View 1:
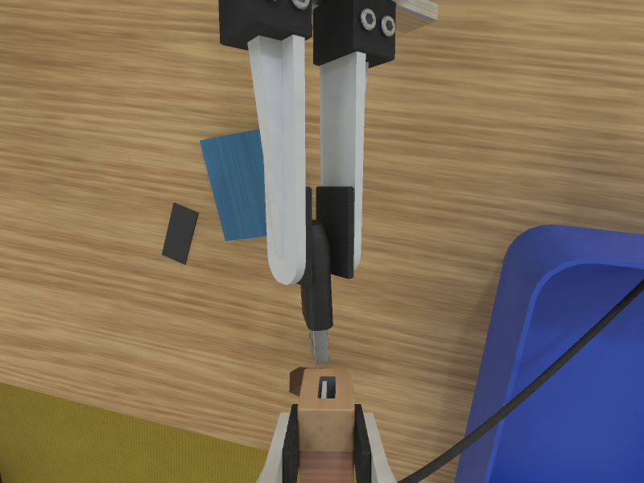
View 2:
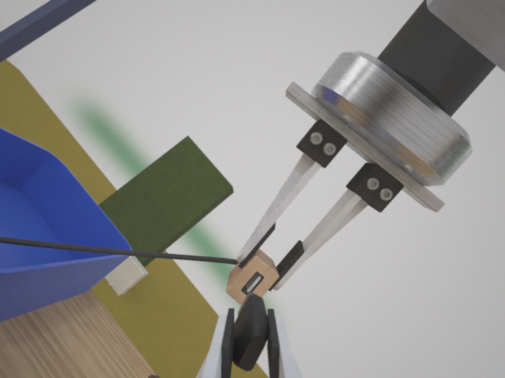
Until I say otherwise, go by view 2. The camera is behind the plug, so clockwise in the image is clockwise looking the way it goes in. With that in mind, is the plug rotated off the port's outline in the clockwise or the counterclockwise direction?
It's rotated off in the counterclockwise direction.
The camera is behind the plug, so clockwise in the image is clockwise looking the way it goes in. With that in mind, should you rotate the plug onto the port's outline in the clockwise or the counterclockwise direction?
Rotate it in the clockwise direction.
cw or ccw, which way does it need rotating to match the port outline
cw
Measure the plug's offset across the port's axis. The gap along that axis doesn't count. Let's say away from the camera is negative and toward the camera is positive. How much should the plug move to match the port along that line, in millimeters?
+7 mm
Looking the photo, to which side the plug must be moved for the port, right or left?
Right
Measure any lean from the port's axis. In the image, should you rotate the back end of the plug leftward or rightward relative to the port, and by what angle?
Leftward, 2°
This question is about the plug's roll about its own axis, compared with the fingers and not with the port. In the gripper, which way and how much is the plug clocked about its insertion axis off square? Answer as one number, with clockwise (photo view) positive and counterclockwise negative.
27°
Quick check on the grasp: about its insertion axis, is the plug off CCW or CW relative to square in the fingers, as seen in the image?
CW
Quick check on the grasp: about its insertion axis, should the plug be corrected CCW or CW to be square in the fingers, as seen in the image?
CCW
